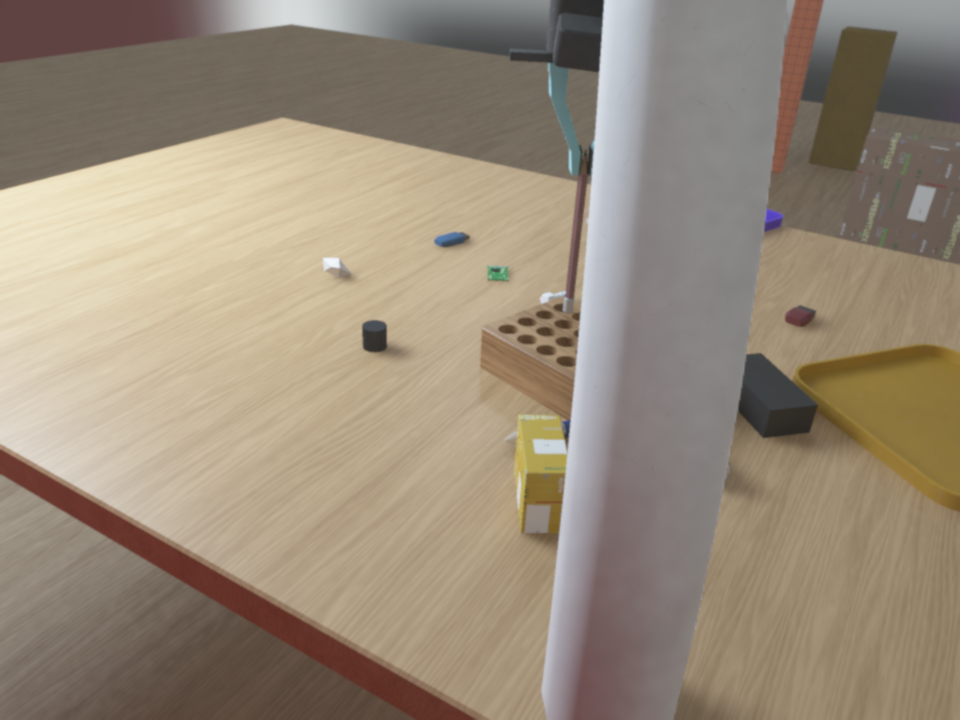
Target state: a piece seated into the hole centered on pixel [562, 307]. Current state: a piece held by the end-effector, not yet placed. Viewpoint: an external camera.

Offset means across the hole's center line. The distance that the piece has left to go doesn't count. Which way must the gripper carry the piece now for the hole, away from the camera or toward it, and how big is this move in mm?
Away from the camera, 6.4 mm.
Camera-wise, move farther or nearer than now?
Farther
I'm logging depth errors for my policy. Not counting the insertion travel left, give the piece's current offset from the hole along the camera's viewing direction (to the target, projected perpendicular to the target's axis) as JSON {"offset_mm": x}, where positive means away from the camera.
{"offset_mm": -6.4}
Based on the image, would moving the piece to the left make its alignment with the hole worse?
No
